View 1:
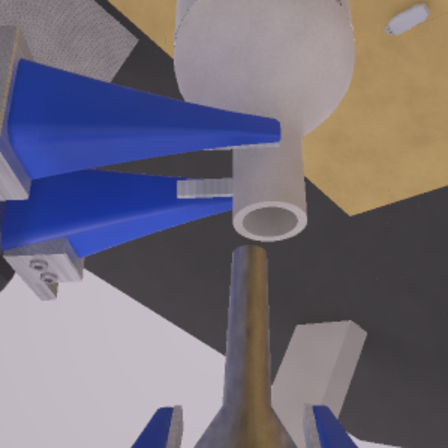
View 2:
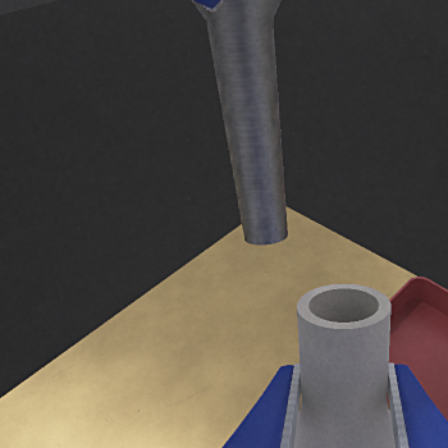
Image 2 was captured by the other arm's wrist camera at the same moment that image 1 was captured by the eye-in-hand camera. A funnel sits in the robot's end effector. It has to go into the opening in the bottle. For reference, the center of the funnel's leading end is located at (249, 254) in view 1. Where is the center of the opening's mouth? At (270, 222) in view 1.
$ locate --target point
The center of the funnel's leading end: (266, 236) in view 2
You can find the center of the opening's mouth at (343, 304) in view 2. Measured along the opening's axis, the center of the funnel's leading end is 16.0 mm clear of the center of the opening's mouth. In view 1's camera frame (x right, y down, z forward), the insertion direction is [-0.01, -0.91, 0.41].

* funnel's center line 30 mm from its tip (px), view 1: (247, 393)
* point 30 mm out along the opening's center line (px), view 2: (343, 147)
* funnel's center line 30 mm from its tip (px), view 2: (242, 40)
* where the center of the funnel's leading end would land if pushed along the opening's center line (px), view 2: (272, 318)
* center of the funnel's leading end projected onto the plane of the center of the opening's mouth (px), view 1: (248, 191)
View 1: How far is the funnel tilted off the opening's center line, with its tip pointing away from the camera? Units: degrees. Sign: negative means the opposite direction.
2
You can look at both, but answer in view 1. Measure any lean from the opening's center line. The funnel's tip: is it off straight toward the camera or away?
Away, by 2°.
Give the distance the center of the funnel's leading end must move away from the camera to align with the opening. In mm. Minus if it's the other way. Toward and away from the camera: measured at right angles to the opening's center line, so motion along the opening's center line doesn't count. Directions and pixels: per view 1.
13.3
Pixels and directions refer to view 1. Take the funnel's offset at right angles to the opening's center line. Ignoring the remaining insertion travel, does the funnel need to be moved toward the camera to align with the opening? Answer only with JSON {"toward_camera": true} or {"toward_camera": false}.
{"toward_camera": false}
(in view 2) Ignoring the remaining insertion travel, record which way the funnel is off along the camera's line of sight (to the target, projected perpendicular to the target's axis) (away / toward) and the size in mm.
Toward, 4.2 mm
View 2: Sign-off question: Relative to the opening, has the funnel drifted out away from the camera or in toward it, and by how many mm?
In toward the camera, 4.2 mm
